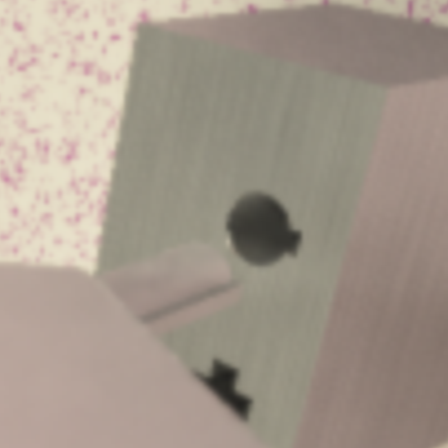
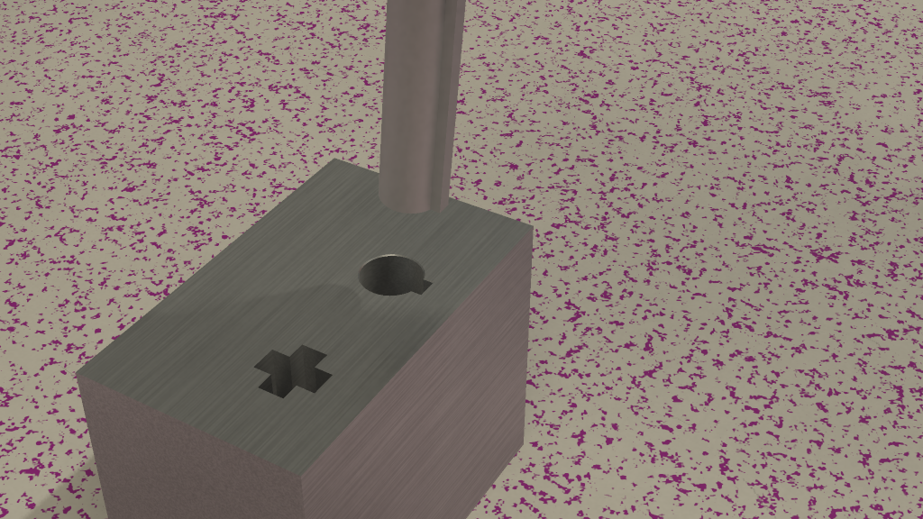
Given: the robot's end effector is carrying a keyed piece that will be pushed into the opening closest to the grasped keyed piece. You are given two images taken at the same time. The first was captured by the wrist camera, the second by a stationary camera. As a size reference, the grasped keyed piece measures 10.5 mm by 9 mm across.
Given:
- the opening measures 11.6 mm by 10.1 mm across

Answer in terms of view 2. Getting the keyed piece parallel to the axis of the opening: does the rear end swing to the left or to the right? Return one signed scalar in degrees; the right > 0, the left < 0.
-4
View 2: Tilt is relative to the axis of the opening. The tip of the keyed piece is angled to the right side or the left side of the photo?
It is angled to the left side.
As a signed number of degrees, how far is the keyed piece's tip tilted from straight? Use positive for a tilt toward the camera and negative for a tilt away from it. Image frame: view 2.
-3°
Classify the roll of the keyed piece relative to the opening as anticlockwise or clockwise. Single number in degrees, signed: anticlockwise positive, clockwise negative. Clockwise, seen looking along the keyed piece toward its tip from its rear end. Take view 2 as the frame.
0
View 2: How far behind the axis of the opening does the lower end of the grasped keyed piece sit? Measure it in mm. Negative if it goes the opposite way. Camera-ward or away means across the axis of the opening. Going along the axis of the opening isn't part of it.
-4.0
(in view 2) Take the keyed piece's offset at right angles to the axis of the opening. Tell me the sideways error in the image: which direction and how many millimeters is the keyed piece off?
Right, 3.0 mm
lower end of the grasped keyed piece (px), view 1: [200, 277]
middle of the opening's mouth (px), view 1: [257, 229]
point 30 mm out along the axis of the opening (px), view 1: [109, 269]
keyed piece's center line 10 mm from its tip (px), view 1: [153, 295]
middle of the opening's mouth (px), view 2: [391, 274]
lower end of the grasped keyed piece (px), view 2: [409, 194]
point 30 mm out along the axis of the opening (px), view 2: [385, 109]
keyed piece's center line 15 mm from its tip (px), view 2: [414, 109]
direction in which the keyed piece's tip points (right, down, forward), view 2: [-0.07, 0.76, 0.64]
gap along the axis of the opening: 18.0 mm
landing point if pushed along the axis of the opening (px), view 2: [411, 290]
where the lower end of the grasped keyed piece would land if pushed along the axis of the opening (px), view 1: [284, 252]
